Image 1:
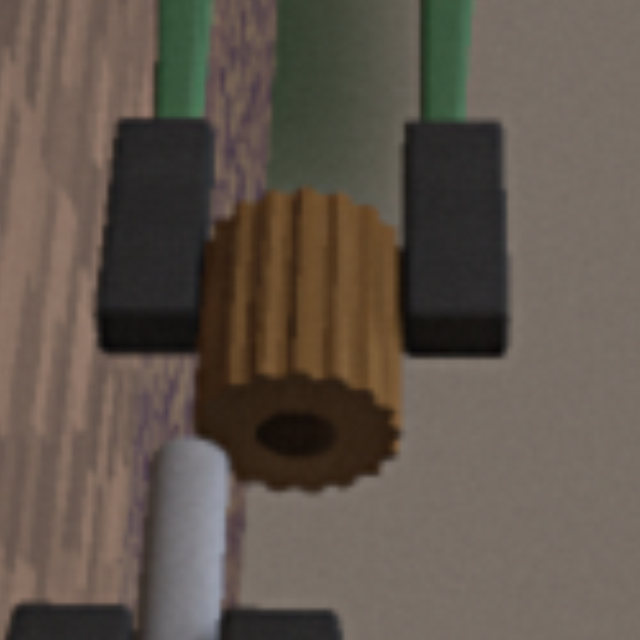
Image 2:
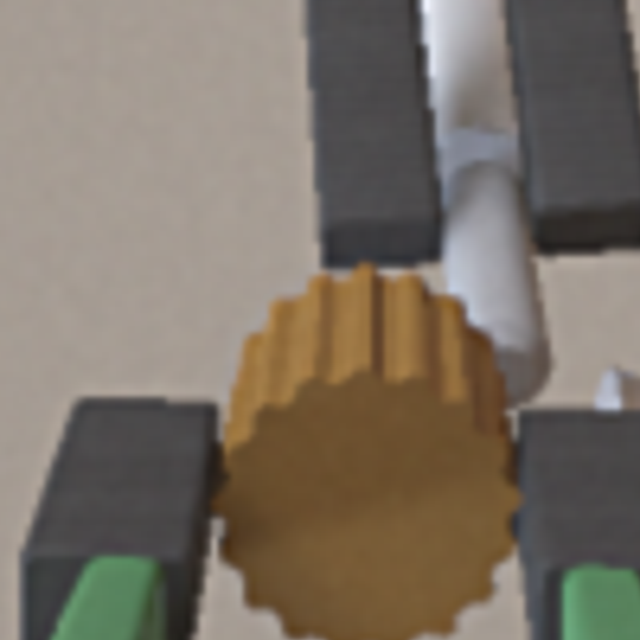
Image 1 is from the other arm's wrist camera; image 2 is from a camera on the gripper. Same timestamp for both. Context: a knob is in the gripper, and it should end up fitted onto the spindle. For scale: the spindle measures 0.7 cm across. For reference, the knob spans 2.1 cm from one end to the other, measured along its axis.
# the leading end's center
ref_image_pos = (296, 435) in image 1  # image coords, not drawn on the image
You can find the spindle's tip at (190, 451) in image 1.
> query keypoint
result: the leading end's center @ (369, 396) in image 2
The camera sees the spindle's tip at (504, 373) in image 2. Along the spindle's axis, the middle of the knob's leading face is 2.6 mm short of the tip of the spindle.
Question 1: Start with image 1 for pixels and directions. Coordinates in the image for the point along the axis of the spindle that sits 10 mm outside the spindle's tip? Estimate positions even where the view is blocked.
(196, 368)

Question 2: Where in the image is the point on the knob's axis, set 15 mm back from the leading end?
(302, 305)

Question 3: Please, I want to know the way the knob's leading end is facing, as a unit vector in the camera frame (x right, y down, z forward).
[-0.05, 0.78, -0.62]

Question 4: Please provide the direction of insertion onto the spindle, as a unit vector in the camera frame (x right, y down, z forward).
[-0.04, 0.72, -0.69]

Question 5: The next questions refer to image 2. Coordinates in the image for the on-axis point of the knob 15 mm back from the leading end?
(367, 476)

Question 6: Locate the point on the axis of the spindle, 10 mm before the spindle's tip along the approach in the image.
(511, 436)

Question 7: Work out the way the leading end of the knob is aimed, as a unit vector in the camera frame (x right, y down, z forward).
[-0.02, -0.22, 0.98]

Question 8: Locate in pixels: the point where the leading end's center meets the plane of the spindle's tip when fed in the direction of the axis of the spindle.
(369, 380)

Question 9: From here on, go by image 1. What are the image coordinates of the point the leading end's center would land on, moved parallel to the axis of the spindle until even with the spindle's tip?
(296, 457)

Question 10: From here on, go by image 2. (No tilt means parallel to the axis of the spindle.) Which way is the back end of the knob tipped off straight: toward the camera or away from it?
The back end is tipped toward the camera.

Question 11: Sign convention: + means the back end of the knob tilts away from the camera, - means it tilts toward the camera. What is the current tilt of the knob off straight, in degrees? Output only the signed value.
-5
